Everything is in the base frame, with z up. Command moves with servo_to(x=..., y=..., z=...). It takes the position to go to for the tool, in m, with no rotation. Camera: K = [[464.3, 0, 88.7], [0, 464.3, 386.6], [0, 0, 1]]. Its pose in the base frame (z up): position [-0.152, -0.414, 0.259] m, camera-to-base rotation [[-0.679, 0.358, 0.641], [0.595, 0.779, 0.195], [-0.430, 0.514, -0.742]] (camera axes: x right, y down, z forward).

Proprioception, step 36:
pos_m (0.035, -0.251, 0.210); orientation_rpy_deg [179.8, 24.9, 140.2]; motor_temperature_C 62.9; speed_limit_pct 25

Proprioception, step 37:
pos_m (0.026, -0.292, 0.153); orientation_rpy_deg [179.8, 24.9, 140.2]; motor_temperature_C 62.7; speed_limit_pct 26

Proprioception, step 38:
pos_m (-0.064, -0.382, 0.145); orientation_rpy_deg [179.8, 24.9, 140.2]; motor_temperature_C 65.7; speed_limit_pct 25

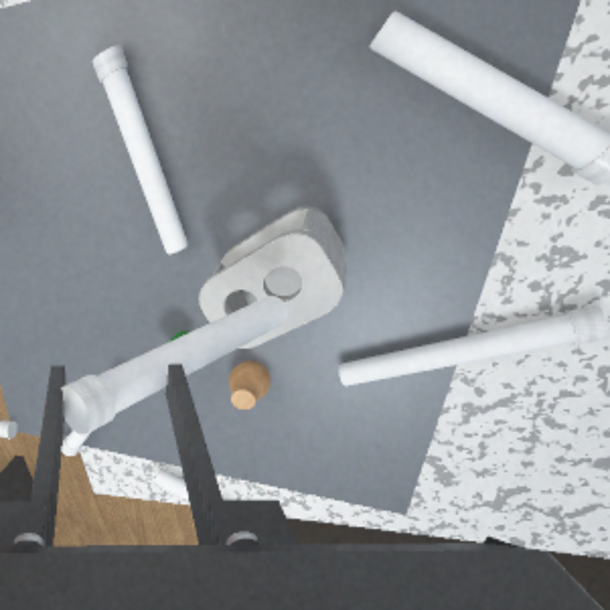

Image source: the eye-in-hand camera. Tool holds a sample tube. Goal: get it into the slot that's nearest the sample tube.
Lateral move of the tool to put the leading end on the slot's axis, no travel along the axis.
servo_to(x=-0.065, y=-0.383, z=0.145)

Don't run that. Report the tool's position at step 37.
(0.026, -0.292, 0.153)

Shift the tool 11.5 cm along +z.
servo_to(x=-0.064, y=-0.382, z=0.260)
